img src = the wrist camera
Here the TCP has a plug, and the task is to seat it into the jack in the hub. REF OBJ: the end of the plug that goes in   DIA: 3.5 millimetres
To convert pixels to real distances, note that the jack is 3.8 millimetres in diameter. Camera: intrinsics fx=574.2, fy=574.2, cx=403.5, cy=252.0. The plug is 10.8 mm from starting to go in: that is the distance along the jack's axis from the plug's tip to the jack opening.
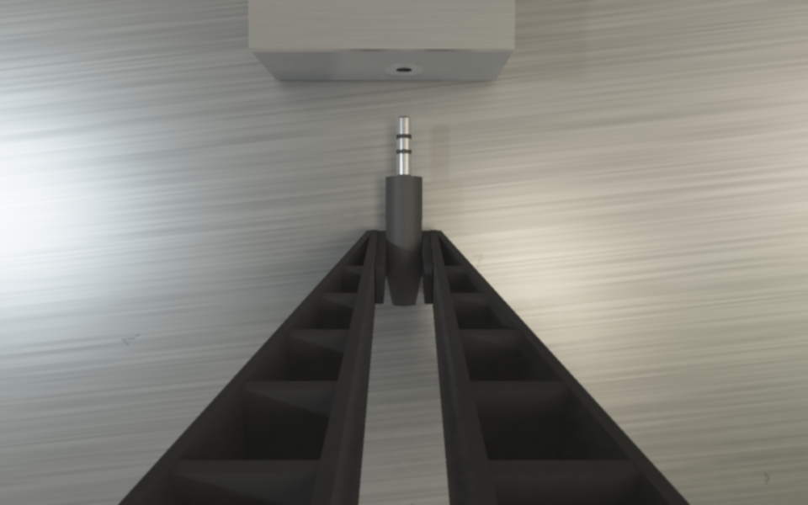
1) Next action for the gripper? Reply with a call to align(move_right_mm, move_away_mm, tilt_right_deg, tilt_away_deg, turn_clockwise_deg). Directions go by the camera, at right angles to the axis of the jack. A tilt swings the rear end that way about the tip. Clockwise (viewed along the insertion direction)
align(0.0, 0.0, 0, 0, 0)
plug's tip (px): (403, 116)
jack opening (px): (404, 69)
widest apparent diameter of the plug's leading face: 10 px
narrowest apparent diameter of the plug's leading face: 2 px
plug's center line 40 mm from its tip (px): (403, 287)
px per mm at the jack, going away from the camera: 1.2
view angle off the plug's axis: 79.3°
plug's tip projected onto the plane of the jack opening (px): (404, 69)
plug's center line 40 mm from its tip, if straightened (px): (403, 288)
